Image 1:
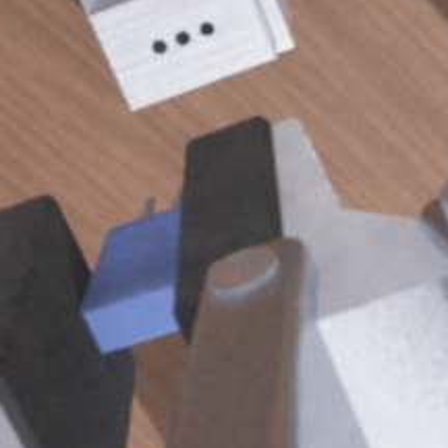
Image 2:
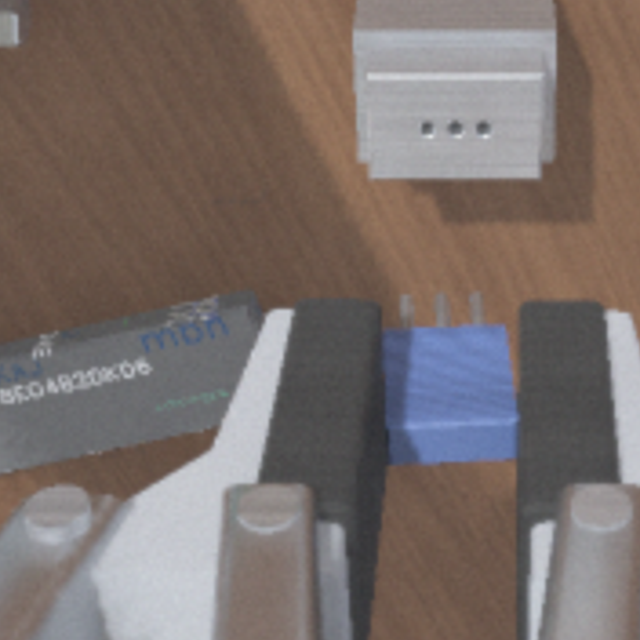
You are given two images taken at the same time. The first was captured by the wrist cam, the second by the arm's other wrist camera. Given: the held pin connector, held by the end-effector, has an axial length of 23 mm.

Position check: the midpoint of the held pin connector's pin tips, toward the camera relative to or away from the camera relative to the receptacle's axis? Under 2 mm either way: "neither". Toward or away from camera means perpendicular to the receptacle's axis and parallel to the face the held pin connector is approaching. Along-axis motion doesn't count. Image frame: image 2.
Toward
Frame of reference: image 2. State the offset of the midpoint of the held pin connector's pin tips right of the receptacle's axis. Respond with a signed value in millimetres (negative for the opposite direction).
-1.2
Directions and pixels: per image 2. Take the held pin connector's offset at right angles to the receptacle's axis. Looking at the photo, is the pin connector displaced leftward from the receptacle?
Yes
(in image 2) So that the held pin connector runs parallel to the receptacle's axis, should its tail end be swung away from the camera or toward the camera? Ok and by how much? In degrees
0 degrees
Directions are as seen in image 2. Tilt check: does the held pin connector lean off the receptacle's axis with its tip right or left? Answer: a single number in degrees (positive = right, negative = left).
-3
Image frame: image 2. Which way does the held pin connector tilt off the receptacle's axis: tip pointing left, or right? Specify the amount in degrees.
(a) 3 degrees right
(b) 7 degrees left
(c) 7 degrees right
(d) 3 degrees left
d
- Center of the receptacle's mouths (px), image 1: [182, 38]
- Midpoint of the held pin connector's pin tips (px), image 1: [182, 192]
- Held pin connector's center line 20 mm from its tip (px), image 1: [157, 294]
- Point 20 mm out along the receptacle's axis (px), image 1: [173, 88]
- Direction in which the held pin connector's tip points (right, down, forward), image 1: [0.07, -0.35, 0.93]
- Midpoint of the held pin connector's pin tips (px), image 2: [441, 298]
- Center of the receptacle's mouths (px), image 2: [455, 129]
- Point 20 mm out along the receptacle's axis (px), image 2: [454, 210]
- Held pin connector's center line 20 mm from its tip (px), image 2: [450, 422]
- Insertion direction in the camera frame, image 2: [-0.06, -0.51, 0.86]
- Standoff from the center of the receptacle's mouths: 43.4 mm
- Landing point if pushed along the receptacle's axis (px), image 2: [446, 105]
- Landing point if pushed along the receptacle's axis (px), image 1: [199, 57]
